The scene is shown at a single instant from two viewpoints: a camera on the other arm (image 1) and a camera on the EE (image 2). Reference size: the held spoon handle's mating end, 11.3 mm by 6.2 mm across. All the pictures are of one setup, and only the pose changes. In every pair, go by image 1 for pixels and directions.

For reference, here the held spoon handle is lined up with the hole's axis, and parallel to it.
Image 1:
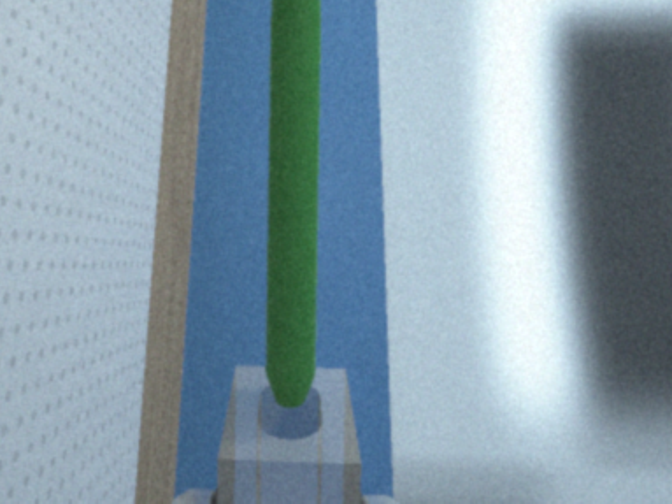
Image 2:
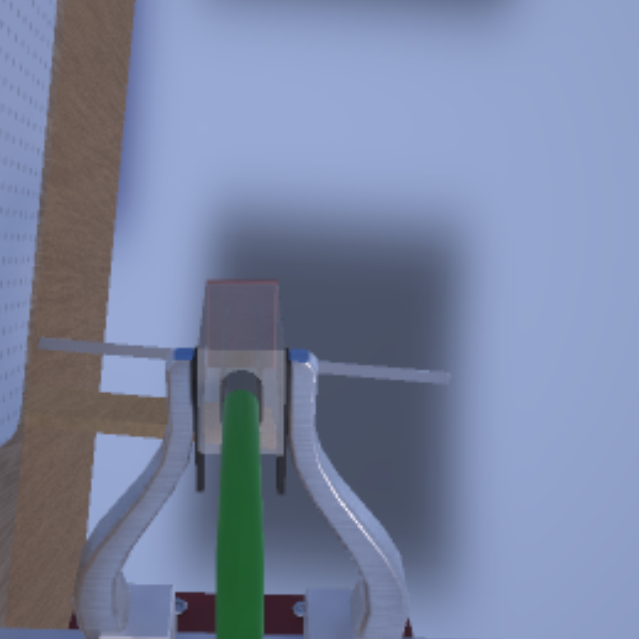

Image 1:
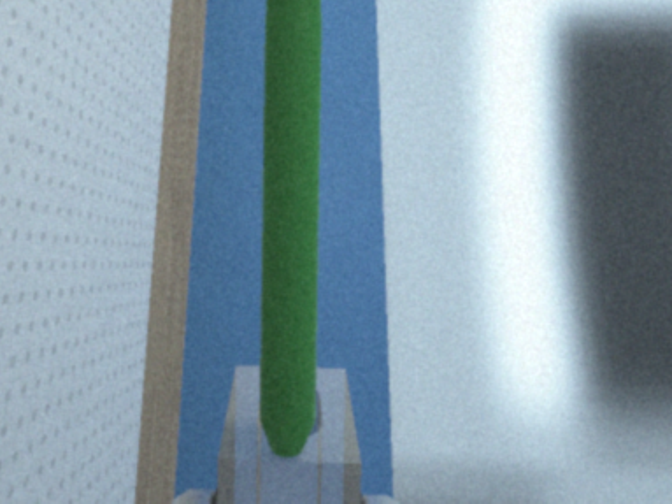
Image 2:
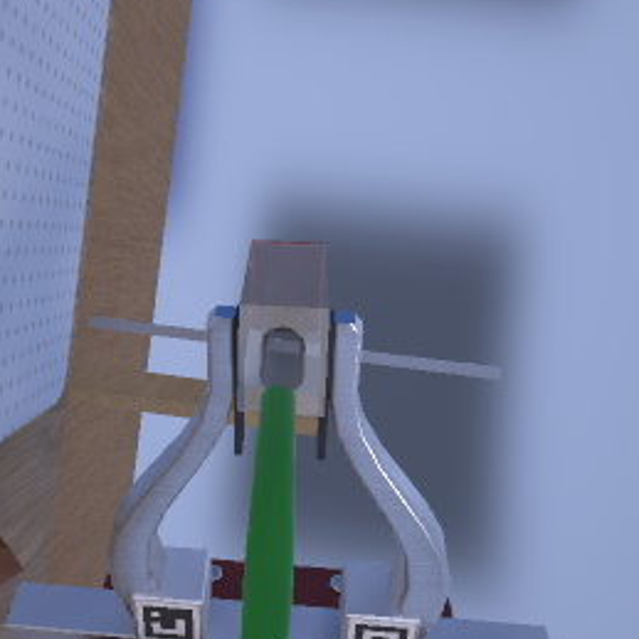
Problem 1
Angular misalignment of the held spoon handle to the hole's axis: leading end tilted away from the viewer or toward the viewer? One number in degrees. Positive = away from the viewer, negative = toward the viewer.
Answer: 0.0
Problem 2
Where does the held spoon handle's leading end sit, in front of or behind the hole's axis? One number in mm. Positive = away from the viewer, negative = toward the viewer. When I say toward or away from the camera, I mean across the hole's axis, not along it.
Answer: -8
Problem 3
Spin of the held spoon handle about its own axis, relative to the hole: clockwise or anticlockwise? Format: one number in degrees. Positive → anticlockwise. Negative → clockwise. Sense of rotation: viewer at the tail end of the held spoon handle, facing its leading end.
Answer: 0.9
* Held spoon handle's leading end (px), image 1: x=286, y=438
